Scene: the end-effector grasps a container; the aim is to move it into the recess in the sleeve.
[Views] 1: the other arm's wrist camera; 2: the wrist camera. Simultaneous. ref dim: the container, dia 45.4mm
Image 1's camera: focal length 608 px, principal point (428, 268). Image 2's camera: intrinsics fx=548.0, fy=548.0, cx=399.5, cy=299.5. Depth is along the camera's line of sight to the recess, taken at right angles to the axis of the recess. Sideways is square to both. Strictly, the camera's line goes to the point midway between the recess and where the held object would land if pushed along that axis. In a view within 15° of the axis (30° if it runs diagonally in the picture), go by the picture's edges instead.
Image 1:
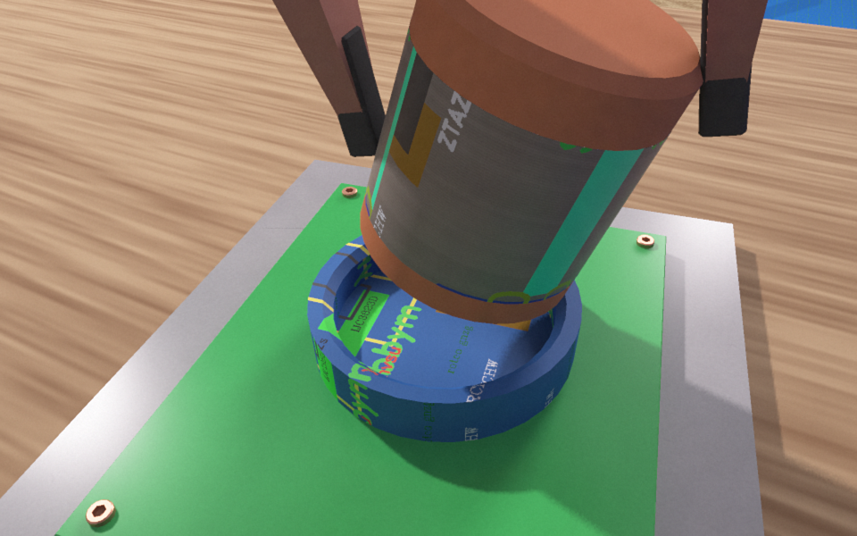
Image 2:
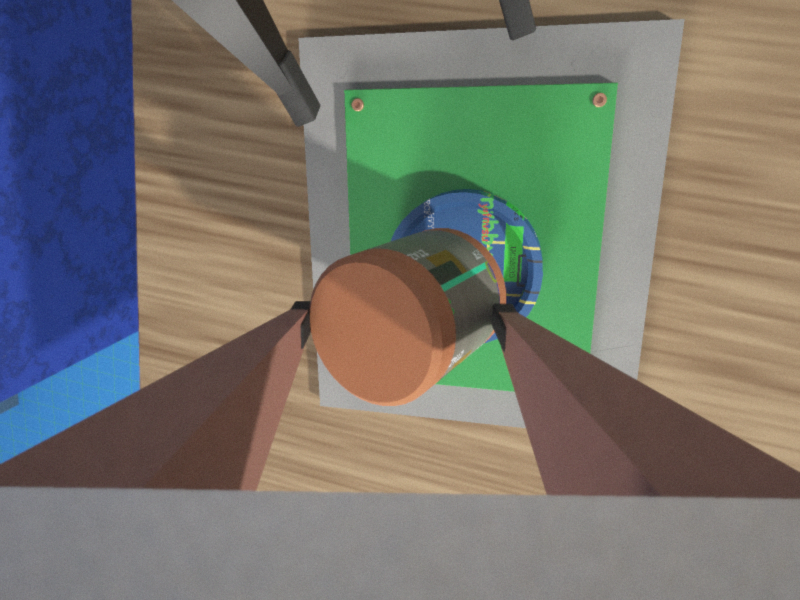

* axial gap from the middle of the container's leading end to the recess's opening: 12 mm
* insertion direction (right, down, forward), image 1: [0.02, 0.77, 0.64]
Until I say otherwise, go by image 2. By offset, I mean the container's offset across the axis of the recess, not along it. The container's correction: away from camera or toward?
Toward the camera.
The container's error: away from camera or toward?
Away from the camera.
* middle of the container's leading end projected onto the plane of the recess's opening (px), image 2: (452, 281)
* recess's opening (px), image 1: (443, 293)
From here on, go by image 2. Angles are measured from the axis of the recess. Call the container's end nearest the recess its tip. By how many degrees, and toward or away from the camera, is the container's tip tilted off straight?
8 degrees, toward the camera.
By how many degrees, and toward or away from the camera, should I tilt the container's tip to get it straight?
8 degrees, away from the camera.
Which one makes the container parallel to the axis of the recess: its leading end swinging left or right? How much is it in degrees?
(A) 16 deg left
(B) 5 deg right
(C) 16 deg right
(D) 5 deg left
A
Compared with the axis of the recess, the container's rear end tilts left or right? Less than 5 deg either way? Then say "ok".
left
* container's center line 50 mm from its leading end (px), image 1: (567, 12)
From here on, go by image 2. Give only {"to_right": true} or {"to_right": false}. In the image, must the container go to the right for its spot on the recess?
{"to_right": true}
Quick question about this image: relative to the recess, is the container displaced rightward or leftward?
It's displaced leftward.
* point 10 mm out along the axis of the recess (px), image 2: (458, 278)
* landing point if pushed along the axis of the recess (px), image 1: (464, 285)
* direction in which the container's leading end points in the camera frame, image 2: [0.51, -0.26, 0.82]
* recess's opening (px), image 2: (461, 272)
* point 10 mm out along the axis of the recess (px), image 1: (443, 257)
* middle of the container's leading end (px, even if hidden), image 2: (447, 289)
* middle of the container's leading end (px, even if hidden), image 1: (465, 243)
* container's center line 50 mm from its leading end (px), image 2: (370, 332)
